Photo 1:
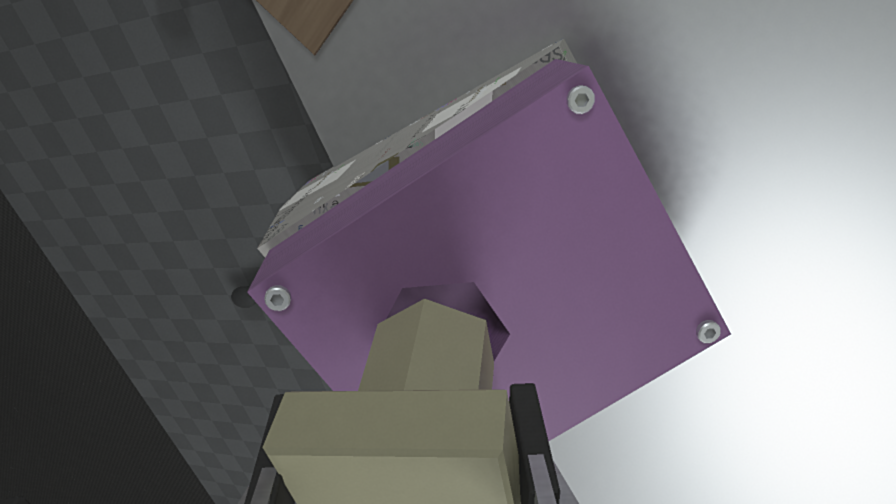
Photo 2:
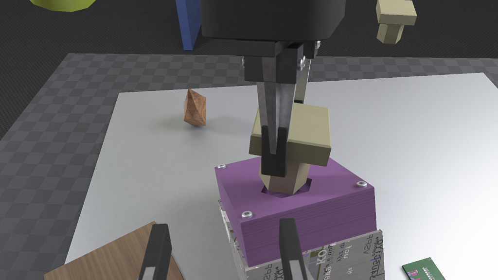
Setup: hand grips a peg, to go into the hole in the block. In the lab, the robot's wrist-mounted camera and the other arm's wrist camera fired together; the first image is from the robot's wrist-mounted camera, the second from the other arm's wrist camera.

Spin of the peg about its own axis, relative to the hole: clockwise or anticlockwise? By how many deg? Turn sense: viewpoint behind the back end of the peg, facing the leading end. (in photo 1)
clockwise, 23°
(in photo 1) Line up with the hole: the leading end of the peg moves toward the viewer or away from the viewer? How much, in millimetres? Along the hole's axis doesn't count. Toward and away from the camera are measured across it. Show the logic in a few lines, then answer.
Photo 1: leading end at (436, 344), hole at (441, 340)
Photo 2: leading end at (282, 178), hole at (286, 185)
Let g be the gap along the axis, d the offset away from photo 1's camera, and s the offset to the right in photo 1
s ≈ -1.4 mm
In photo 1 it looks 0.8 mm out along the axis: 0.48 g + 0.88 d + 0.01 s = 0.8
In photo 2 it looks 5.0 mm out along the axis: 0.91 g - 0.06 d + 0.42 s = 5.0
Solving: g = 6.0 mm, d = -2.3 mm
Answer: away, 2.3 mm
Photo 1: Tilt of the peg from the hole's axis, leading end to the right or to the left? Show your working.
Leading end at (436, 344)
30 mm back along its center line: (417, 444)
If it were straight, that would be at (447, 412)
The difference has a component of 34.8 px to the left
At about 4.6 px/mm, that's 34.8 / 4.6 = 7.6 mm
Its back end leans asin(7.6 / 30) = 15° that way, so its leading end points to the right
Answer: right
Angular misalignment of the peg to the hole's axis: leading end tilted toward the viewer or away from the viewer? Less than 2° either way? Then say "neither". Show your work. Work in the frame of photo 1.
Leading end at (436, 344)
30 mm back along its center line: (417, 444)
If it were straight, that would be at (447, 412)
The difference has a component of 33.3 px away from the viewer
At about 3.84 px/mm, that's 33.3 / 3.84 = 8.7 mm
Its back end leans asin(8.7 / 30) = 17° that way, so its leading end points toward the viewer
Answer: toward
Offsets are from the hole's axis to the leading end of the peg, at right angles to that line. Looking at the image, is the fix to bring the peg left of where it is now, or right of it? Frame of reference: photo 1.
The fix is to bring it right.
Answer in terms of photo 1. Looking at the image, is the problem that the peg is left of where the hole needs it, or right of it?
It's left of it.
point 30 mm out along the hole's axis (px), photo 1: (452, 404)
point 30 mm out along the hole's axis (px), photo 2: (281, 144)
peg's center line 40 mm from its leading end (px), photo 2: (291, 129)
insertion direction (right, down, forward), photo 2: [0.15, 0.94, 0.29]
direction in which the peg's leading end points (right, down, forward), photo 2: [-0.09, 0.82, 0.57]
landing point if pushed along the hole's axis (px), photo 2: (283, 186)
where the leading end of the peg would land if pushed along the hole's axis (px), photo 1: (435, 333)
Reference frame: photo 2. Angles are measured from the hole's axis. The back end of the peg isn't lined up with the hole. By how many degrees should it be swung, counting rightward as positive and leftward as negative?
-14°
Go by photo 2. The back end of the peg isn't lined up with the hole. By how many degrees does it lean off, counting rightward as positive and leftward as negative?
+14°
